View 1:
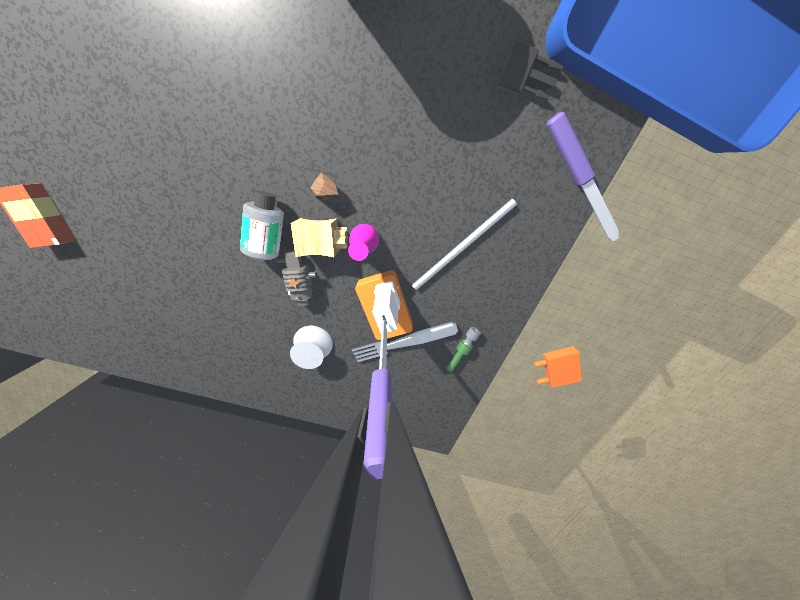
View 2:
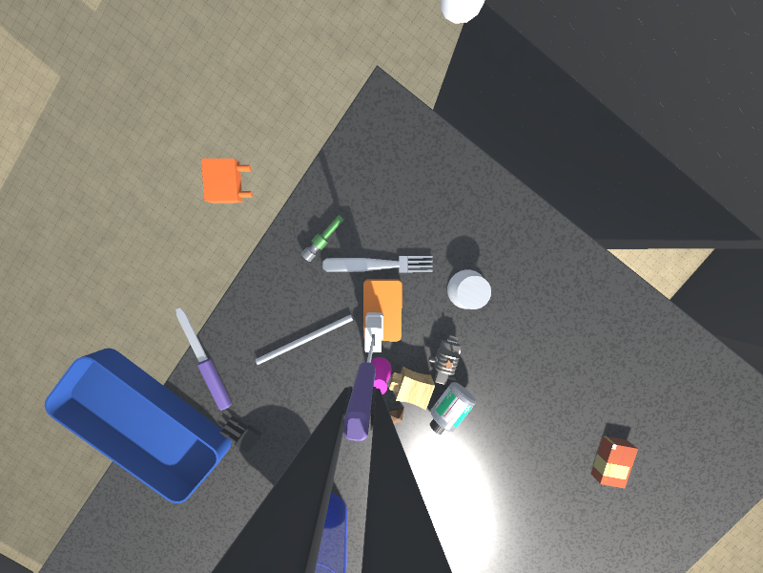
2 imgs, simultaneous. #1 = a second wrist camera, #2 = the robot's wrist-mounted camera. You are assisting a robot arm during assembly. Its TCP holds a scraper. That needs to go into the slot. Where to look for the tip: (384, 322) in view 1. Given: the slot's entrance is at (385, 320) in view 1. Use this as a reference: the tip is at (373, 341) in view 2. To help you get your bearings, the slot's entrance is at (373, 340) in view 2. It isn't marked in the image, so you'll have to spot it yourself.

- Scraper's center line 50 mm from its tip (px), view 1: (383, 358)
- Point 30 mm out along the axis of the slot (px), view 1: (382, 340)
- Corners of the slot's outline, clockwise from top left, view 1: (381, 315), (384, 314), (388, 325), (385, 326)
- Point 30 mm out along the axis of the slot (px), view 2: (371, 351)
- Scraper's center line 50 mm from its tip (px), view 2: (369, 361)
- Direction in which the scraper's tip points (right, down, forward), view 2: [0.03, -0.11, 0.99]
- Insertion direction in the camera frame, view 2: [0.00, -0.13, 0.99]
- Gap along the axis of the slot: 2.8 mm
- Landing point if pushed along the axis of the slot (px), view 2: (373, 340)
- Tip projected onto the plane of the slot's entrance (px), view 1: (385, 320)
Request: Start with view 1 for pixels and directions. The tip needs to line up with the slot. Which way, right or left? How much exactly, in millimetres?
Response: Left, 0.1 mm
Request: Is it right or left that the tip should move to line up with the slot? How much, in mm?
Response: Left, 0.1 mm
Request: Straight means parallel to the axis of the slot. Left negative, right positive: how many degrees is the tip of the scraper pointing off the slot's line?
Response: -2°
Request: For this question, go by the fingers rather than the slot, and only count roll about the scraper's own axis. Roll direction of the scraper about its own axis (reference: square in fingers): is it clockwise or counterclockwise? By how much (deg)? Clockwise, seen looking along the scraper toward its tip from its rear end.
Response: Clockwise, 4°
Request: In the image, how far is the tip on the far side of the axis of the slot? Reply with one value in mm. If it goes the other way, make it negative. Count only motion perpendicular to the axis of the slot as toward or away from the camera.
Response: 0.1
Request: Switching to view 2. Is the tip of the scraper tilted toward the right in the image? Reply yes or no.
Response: yes
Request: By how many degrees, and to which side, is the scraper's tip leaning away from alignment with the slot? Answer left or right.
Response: 2 degrees, right
